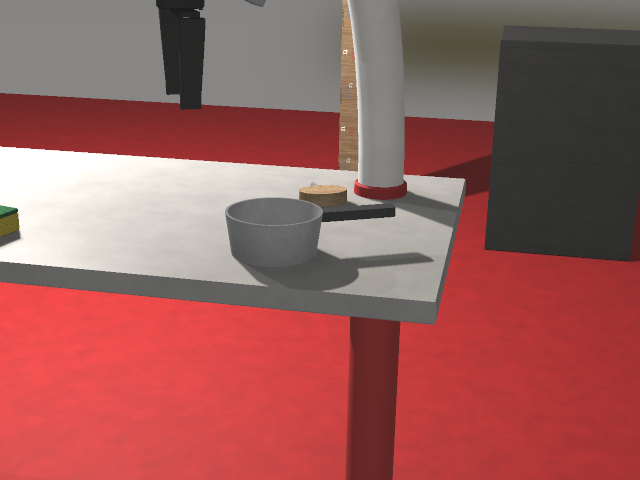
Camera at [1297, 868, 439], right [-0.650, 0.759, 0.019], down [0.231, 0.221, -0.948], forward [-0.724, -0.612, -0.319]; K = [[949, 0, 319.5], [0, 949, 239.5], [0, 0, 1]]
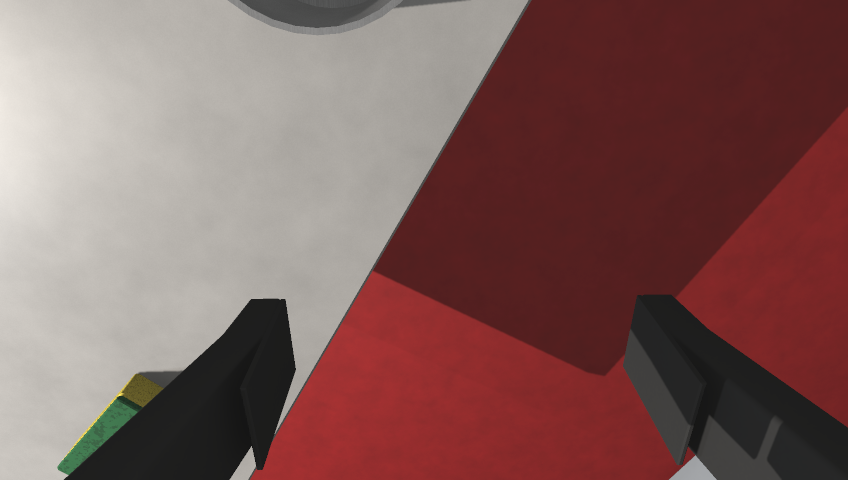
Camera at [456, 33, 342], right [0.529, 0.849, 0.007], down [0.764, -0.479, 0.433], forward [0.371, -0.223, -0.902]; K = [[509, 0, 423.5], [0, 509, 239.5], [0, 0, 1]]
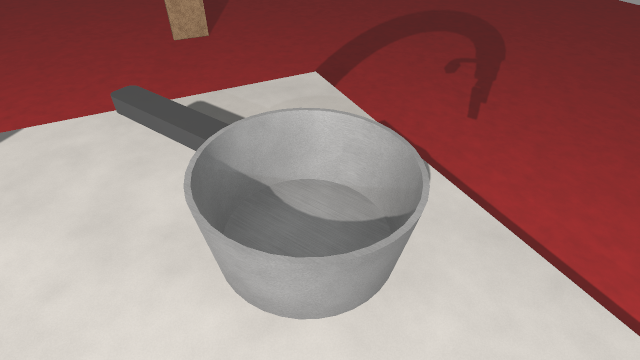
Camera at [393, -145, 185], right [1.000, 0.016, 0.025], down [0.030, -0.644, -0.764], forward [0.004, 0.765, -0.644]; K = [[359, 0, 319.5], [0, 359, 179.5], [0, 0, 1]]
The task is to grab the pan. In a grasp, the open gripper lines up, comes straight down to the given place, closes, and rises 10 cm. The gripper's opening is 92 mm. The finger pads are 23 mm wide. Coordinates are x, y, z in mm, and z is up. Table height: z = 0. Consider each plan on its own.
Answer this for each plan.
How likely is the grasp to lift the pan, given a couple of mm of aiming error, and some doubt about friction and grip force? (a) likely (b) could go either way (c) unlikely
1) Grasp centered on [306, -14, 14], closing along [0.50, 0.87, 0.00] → c
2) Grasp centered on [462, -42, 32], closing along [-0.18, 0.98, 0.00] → c
